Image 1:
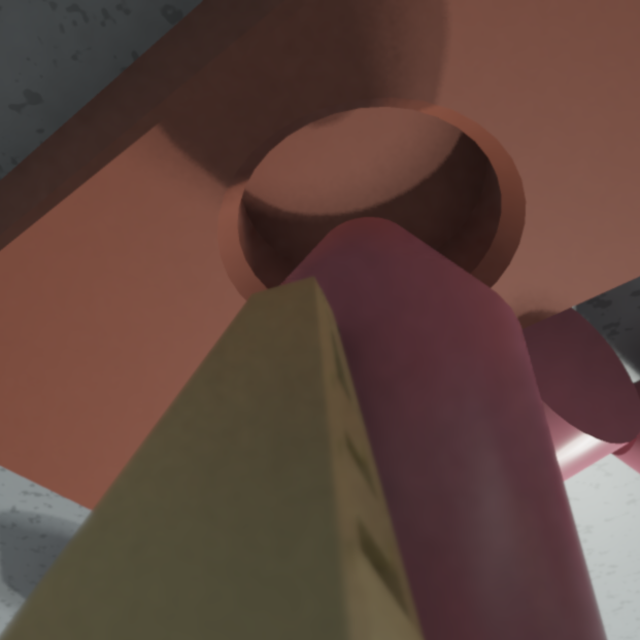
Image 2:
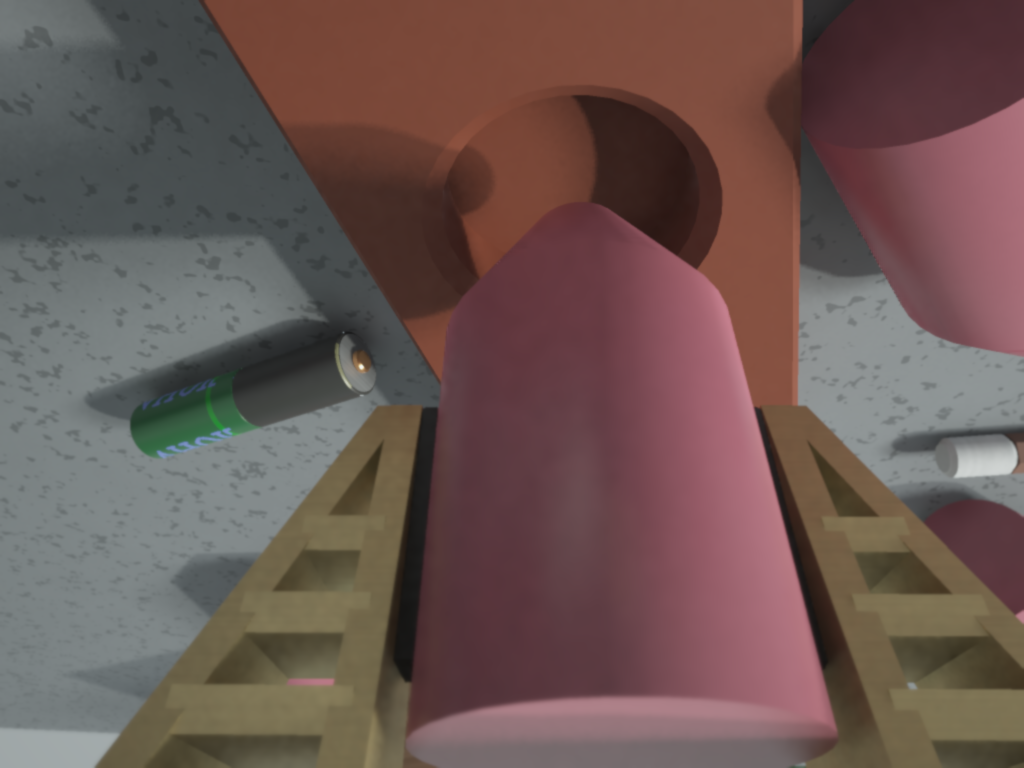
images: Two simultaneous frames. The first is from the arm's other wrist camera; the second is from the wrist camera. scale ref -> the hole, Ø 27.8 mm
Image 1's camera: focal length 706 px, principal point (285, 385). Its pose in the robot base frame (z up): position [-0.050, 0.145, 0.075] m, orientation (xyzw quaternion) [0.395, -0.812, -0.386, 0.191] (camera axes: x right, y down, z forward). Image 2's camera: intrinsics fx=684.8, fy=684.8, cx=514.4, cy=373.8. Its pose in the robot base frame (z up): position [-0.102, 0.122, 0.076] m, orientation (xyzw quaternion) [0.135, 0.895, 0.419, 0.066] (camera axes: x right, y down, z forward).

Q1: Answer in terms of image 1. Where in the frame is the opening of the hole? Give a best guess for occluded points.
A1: (369, 240)
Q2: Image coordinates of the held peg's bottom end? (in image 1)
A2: (365, 255)
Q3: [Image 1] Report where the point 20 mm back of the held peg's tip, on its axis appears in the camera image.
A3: (379, 407)
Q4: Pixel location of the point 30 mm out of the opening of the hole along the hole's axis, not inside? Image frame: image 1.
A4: (400, 489)
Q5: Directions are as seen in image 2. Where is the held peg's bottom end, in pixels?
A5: (577, 240)
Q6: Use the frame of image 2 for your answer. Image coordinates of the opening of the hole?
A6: (570, 227)
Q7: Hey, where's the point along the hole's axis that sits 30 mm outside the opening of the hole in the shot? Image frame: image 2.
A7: (588, 467)
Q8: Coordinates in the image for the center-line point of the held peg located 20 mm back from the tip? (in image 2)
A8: (588, 388)
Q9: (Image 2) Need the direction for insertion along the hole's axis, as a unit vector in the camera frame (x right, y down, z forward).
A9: [0.00, -0.77, 0.64]
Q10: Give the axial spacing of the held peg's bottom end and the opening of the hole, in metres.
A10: 0.0012 m
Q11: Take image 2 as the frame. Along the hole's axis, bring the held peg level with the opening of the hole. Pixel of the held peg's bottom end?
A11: (577, 233)
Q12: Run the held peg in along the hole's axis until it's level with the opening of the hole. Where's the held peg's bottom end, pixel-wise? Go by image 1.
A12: (364, 248)
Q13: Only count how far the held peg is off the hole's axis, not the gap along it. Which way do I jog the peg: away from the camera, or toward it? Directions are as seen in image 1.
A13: toward
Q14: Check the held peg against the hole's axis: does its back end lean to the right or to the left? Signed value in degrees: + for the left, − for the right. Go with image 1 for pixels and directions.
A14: 1
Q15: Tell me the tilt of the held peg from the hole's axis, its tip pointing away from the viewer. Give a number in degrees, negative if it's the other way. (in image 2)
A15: -1
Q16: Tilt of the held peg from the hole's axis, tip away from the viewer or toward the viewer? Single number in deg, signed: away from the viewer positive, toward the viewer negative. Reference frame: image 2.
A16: -1
